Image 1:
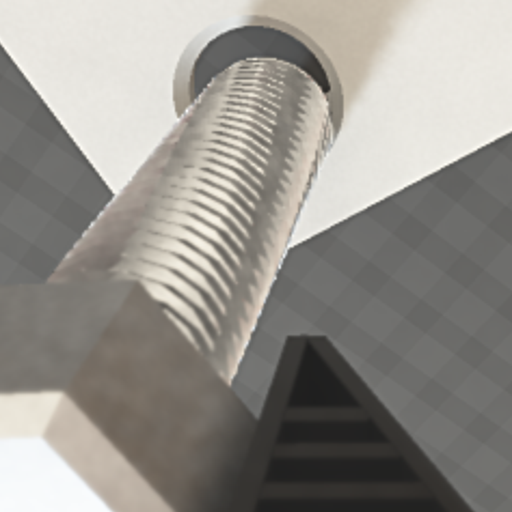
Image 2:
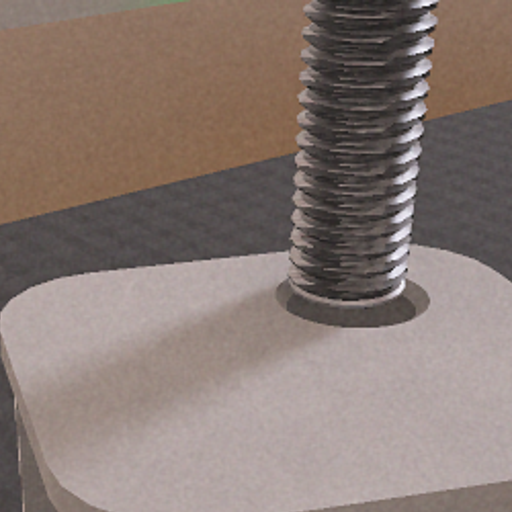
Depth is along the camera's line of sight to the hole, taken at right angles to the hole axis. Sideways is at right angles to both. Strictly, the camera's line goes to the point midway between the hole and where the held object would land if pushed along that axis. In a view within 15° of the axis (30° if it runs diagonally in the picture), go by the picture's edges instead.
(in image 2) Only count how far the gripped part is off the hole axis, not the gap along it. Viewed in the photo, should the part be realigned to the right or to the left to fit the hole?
Right

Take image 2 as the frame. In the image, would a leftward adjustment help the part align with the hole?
No

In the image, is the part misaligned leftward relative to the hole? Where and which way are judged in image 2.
Yes

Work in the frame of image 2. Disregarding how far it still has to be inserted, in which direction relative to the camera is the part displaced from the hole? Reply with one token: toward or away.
away

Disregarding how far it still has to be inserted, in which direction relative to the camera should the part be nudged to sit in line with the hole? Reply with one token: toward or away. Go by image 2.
toward

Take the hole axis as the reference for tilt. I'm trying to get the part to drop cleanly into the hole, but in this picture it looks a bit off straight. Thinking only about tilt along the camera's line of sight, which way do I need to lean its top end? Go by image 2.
Away from the camera

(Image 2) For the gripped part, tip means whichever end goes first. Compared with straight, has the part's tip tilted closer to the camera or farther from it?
Farther from the camera.

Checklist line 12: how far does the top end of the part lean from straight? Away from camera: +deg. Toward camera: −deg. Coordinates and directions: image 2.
-2°
